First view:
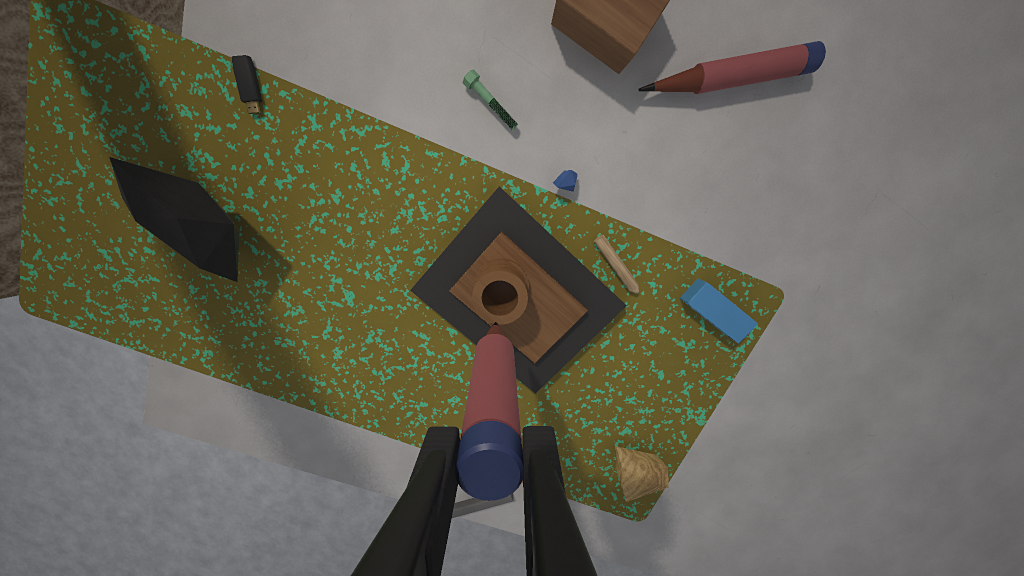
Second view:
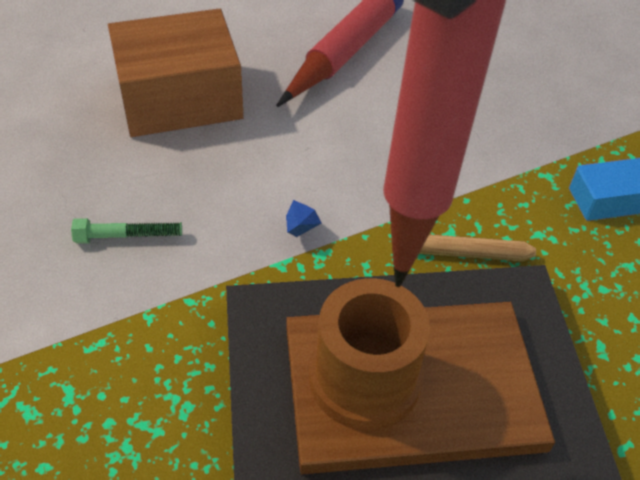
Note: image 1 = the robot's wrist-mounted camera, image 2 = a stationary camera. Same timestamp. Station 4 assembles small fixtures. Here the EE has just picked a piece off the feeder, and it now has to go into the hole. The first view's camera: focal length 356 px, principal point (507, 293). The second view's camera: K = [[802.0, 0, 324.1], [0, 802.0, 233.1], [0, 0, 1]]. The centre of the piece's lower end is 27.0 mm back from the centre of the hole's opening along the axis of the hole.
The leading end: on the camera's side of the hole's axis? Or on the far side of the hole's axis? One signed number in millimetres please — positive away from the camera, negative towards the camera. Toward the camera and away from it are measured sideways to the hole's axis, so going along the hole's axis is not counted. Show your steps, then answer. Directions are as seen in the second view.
The second view: leading end at (398, 285), hole at (374, 323)
The first view: leading end at (495, 323), hole at (499, 298)
Let g be the gap along the axis, d the offset away from the second view's camera, and s the offset to the right in the second view
s ≈ 4.7 mm
In the second view it looks 11.3 mm out along the axis: 0.55 g + 0.83 d - 0.01 s = 11.3
In the first view it looks 13.5 mm out along the axis: 0.27 g - 0.59 d + 0.76 s = 13.5
Solving: g = 27.2 mm, d = -4.4 mm
Final answer: -4.4
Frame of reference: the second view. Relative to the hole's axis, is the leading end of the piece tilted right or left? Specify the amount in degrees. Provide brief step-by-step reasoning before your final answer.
Leading end at (398, 285)
50 mm back along its center line: (427, 150)
If it were straight, that would be at (423, 154)
The difference has a component of 3.5 px right
At about 4.49 px/mm, that's 3.5 / 4.49 = 0.8 mm
Its back end leans asin(0.8 / 50) = 1° that way, so its leading end points left
Final answer: left, 1 deg
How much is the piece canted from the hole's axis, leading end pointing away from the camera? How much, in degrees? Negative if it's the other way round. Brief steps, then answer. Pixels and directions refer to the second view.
If it were straight, the piece would be seen about 36° from end-on
It's seen about 38° from end-on
Its back end leans 38 - 36 = 2° away from the camera, so its leading end points towards the camera
Final answer: -2
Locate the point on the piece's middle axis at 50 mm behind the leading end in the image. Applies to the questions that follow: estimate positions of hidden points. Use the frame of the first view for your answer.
(494, 366)
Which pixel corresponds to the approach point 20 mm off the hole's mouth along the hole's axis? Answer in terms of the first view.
(498, 308)
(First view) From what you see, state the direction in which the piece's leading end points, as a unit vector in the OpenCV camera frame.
[-0.02, -0.26, 0.97]
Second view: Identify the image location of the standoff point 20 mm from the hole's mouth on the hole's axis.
(380, 284)
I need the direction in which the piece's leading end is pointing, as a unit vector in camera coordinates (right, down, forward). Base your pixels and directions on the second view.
[-0.06, 0.65, 0.76]
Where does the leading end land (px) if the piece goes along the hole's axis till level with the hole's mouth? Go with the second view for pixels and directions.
(387, 338)
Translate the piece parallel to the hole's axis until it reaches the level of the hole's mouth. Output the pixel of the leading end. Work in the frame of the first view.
(497, 308)
